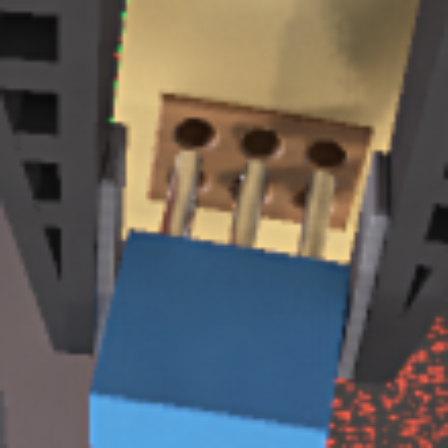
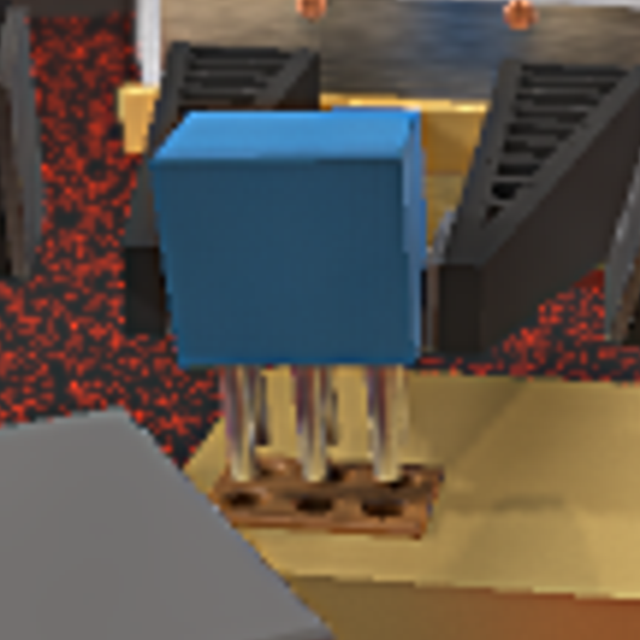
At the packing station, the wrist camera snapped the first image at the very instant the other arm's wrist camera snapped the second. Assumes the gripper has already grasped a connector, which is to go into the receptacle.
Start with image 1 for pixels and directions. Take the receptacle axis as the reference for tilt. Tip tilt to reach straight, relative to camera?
4.6° away from the camera.
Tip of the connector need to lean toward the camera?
No
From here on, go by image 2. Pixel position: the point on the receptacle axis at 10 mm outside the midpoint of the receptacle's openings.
(320, 407)
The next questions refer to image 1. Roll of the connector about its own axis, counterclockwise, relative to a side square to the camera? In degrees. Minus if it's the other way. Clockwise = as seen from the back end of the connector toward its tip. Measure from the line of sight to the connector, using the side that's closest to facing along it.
1.9
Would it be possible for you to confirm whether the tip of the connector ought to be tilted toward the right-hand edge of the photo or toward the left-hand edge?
It ought to be tilted toward the left-hand edge.
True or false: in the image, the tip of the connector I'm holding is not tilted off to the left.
True
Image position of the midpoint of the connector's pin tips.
(253, 191)
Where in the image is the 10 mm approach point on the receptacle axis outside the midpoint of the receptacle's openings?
(249, 226)
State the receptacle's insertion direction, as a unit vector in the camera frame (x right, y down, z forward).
[0.04, -0.85, 0.52]
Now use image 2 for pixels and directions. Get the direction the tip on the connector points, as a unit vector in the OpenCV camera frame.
[0.04, 0.87, 0.50]
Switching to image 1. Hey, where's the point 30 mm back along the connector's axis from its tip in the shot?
(214, 395)
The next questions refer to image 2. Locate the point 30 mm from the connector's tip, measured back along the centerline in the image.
(296, 205)
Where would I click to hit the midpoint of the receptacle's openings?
(323, 488)
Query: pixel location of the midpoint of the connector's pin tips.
(321, 457)
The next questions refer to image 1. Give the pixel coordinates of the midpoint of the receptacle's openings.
(256, 168)
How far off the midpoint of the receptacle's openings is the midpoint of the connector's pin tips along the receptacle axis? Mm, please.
4 mm
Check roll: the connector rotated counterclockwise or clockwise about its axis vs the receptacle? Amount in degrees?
Counterclockwise, 3.0°
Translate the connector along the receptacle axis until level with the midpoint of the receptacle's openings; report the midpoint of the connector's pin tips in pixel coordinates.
(255, 169)
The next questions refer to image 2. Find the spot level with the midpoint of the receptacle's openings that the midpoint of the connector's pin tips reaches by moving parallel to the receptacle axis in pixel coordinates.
(322, 488)
